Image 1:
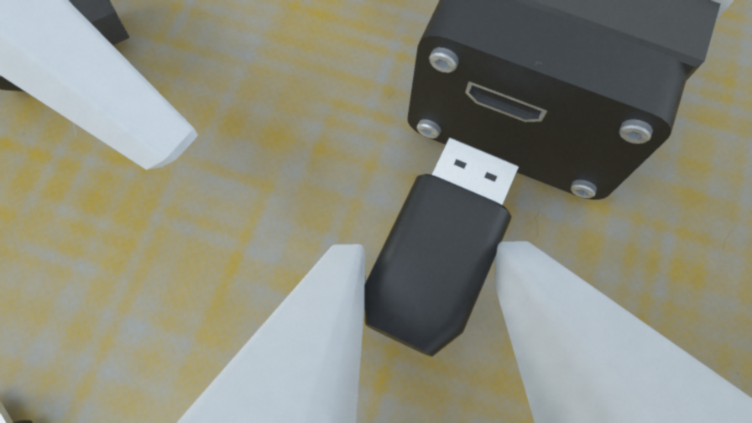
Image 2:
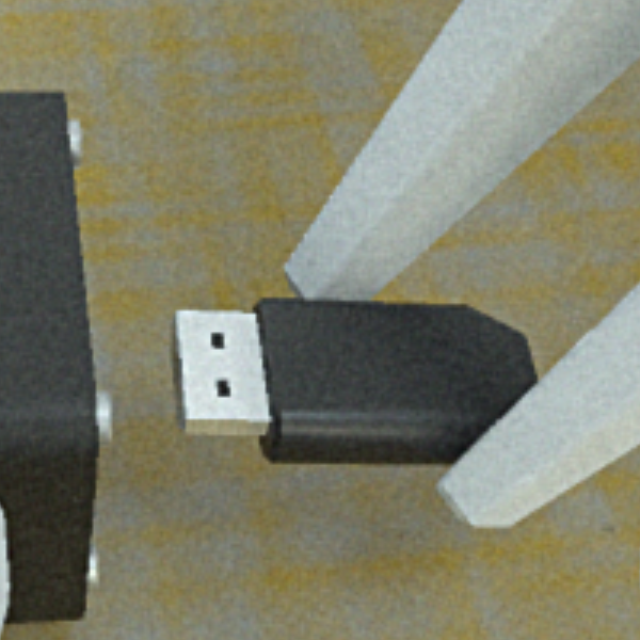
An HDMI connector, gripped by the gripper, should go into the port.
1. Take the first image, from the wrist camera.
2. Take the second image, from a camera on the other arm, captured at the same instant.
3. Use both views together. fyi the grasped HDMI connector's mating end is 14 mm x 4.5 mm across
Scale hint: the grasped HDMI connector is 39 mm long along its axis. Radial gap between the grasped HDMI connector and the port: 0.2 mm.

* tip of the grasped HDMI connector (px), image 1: (482, 156)
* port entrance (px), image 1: (504, 104)
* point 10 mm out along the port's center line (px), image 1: (486, 147)
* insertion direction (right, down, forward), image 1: [0.39, -0.86, 0.32]
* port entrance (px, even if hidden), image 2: (78, 358)
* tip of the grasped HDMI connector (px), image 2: (176, 376)
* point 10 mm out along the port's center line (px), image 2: (176, 355)
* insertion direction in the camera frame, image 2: [-0.99, 0.04, -0.15]
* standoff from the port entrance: 10.3 mm
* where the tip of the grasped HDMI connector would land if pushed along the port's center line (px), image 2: (77, 379)
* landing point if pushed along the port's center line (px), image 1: (499, 112)
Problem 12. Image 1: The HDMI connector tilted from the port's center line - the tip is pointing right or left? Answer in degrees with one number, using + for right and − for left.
2
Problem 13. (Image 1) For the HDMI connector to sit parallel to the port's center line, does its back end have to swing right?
yes
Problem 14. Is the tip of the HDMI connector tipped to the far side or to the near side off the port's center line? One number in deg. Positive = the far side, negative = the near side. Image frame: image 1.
-3
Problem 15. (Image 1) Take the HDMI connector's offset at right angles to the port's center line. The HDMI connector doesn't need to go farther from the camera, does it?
No, it doesn't.
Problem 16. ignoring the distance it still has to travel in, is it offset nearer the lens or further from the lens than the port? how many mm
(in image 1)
further from the lens, 3.3 mm
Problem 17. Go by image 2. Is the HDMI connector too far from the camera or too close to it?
Too far from the camera, by 2.6 mm.
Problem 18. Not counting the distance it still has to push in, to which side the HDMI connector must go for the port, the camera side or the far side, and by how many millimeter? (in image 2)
To the camera side, 2.6 mm.
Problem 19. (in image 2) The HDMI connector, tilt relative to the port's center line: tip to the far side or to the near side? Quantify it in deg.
1° to the near side
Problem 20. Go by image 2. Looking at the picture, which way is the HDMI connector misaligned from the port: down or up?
Down
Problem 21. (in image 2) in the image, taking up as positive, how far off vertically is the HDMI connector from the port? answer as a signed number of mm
-2.1 mm
